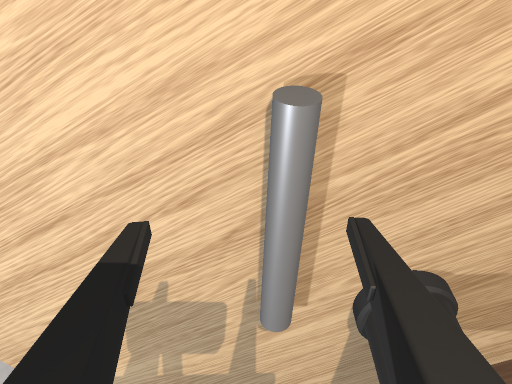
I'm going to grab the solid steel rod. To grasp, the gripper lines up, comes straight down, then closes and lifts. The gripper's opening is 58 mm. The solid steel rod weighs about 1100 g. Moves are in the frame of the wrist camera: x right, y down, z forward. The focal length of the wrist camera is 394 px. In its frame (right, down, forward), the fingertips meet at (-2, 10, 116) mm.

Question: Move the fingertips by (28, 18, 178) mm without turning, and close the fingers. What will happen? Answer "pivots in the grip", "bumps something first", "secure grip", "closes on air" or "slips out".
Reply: secure grip

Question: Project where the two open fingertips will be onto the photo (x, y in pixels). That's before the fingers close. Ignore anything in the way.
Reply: (251, 230) and (329, 228)

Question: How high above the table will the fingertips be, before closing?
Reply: 11 mm

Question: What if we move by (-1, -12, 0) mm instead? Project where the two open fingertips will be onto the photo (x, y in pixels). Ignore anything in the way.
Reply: (146, 186) and (342, 183)

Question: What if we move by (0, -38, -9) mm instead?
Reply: (141, 89) and (354, 86)
